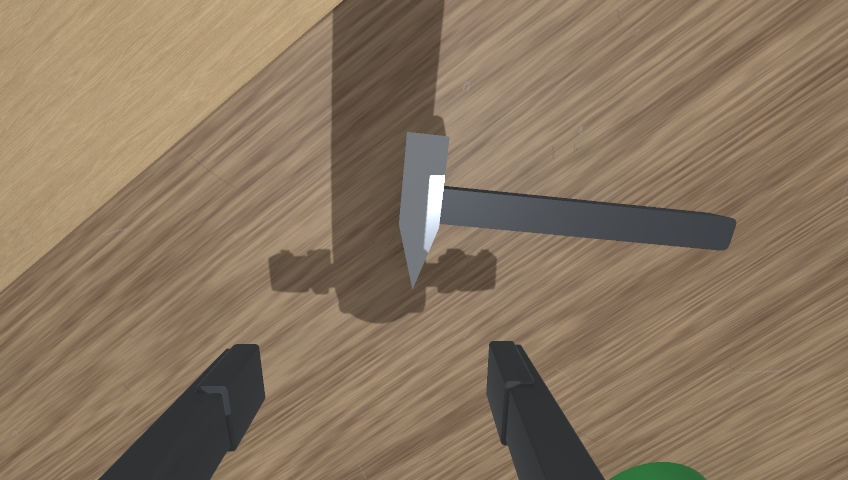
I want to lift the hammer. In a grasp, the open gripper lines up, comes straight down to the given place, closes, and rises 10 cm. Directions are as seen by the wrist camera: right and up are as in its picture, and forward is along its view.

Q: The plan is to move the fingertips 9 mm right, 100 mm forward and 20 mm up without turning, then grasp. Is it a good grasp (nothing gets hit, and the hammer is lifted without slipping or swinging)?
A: Yes.
